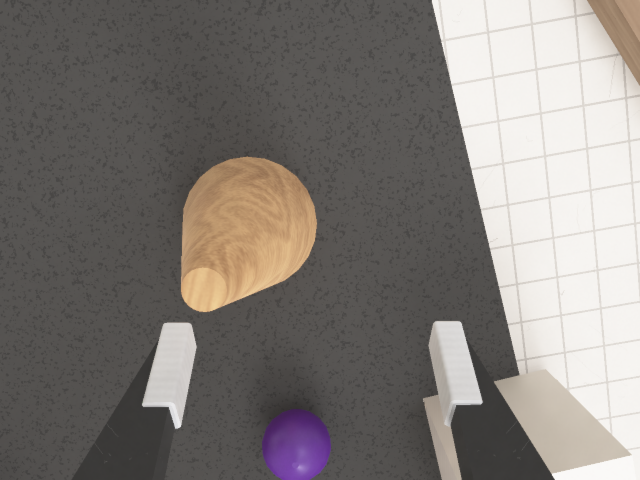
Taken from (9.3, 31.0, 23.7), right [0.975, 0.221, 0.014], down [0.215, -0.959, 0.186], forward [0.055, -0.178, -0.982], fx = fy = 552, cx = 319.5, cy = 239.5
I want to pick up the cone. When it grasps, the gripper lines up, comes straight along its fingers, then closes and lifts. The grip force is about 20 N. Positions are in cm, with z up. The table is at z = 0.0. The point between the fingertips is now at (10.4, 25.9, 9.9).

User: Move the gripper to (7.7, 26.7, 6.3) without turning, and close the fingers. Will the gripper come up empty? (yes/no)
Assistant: no

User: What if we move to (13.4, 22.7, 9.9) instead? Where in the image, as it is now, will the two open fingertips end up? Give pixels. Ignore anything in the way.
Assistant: (279, 466) and (503, 464)

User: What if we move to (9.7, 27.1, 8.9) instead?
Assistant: (184, 277) and (408, 276)

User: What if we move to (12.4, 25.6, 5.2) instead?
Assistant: (278, 307) and (455, 306)

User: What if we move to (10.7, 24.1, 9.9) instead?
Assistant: (194, 400) and (425, 399)

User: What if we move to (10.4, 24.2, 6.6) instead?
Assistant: (206, 347) and (395, 346)

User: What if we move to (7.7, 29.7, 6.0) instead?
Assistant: (158, 164) and (353, 163)

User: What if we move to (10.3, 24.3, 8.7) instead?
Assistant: (188, 373) and (402, 371)
